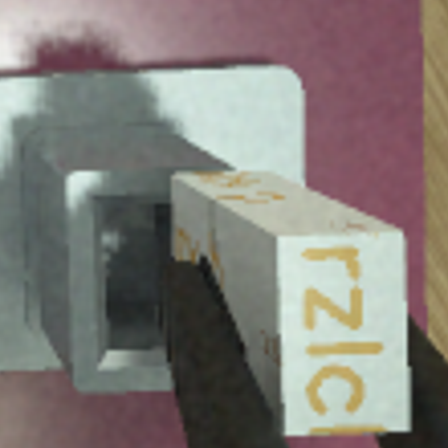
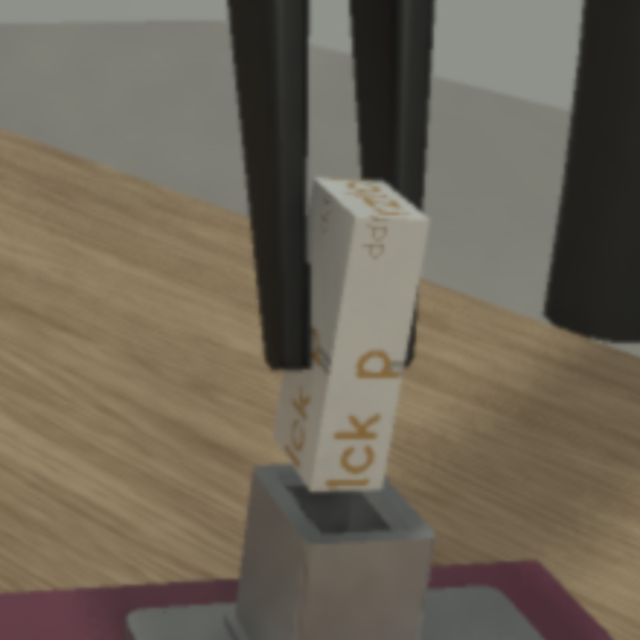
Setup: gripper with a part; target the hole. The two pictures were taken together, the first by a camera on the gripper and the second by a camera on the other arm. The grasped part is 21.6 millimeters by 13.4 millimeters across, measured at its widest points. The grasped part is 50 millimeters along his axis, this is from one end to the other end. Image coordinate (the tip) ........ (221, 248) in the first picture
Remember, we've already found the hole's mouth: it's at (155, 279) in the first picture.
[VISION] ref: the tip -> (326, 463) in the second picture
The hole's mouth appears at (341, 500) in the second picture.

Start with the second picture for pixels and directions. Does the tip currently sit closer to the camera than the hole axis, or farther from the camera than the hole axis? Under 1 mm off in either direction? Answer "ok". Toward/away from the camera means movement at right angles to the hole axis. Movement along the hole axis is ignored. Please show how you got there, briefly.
The second picture: tip at (326, 463), hole at (341, 500)
The first picture: tip at (221, 248), hole at (155, 279)
Let g be the gap along the axis, d the offset away from the second picture's camera, and s the offset to the right in the second picture
s ≈ -3.7 mm
In the second picture it looks 6.2 mm out along the axis: 0.91 g + 0.41 d = 6.2
In the first picture it looks 9.8 mm across the axis (right is positive): -0.9 d - 0.44 s = 9.8
Solving: g = 10.9 mm, d = -9.1 mm
Final answer: Closer
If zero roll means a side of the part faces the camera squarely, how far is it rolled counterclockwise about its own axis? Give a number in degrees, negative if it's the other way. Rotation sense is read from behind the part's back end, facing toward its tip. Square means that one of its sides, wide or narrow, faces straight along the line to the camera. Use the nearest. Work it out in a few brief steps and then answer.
Across its tip, its midline runs from (290, 463) to (360, 462)
Square to the camera, that would run from (289, 457) to (362, 469)
So it's rolled about 23° counterclockwise
Final answer: 23
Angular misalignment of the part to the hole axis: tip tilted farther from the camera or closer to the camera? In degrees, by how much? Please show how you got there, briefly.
If it were straight, the part would be seen about 67° from end-on
It's seen about 65° from end-on
Its back end leans 67 - 65 = 2° closer to the camera, so its tip points farther from the camera
Final answer: Farther, 2°
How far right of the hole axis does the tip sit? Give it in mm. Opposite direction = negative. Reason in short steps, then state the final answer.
Tip at (326, 463), hole at (341, 500)
Gap along the axis ≈ 10.9 mm
Pushed straight in, it lands at (318, 518)
Its miss has a component of 20.0 px left
Scale that way ≈ 5.43 px/mm
Offset = 20.0 / 5.43 = 3.7 mm
Final answer: -3.7
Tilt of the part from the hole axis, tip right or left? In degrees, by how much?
Left, 2°
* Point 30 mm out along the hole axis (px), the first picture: (210, 336)
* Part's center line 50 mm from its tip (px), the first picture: (343, 334)
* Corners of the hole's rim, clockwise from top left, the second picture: (287, 476), (355, 474), (397, 525), (325, 528)
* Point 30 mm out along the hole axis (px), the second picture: (361, 349)
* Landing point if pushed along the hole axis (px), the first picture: (201, 231)
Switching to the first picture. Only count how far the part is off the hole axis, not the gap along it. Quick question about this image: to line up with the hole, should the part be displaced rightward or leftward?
It should be displaced leftward.
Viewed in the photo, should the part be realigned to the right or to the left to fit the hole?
Left
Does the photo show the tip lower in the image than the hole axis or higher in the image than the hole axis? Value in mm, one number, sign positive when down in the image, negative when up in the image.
-7.3
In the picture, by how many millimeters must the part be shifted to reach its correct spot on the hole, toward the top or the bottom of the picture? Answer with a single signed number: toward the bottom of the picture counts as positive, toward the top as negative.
+7.3 mm
